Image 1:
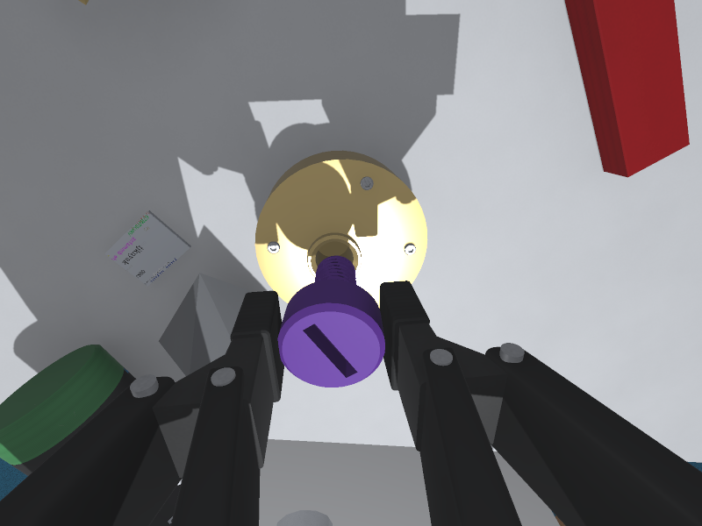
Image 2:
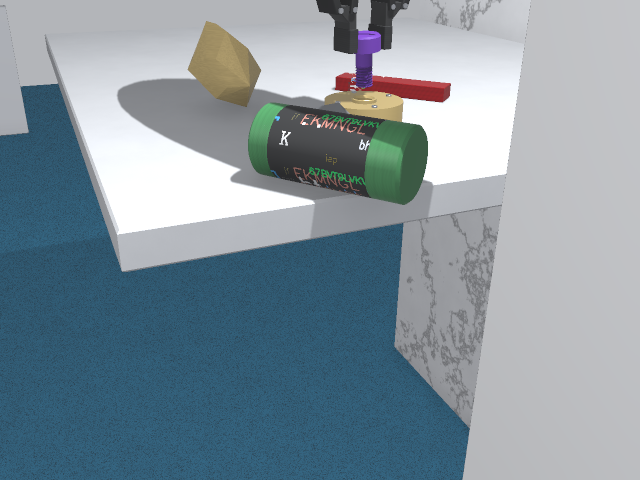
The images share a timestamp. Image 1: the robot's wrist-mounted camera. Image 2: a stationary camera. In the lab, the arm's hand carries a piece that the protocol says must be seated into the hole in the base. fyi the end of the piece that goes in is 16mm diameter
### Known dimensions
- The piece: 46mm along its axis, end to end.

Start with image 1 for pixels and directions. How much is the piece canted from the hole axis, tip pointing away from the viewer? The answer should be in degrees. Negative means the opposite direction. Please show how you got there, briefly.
Tip at (336, 272)
30 mm back along its center line: (333, 317)
If it were straight, that would be at (341, 314)
The difference has a component of 1.5 px away from the viewer
At about 2.61 px/mm, that's 1.5 / 2.61 = 0.6 mm
Its tail end leans asin(0.6 / 30) = 1° that way, so its tip points toward the viewer
Answer: -1
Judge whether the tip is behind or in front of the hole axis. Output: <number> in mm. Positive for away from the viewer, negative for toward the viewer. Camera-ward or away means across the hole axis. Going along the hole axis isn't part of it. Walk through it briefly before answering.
Image 1: tip at (336, 272), hole at (334, 261)
Image 2: tip at (364, 85), hole at (363, 97)
Let g be the gap along the axis, d the offset away from image 1's camera, and s the offset to the right in image 1
s ≈ 0.0 mm
In image 1 it looks 4.6 mm out along the axis: 0.42 g + 0.91 d = 4.6
In image 2 it looks 11.1 mm out along the axis: 0.97 g - 0.17 d + 0.16 s = 11.1
Solving: g = 11.4 mm, d = -0.2 mm
Answer: -0.2
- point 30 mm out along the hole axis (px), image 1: (339, 297)
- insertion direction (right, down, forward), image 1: [-0.09, -0.43, 0.90]
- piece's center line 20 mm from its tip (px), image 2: (363, 63)
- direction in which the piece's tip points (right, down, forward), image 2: [0.04, 0.87, 0.49]
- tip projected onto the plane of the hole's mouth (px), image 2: (363, 97)
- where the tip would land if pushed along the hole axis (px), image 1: (334, 260)
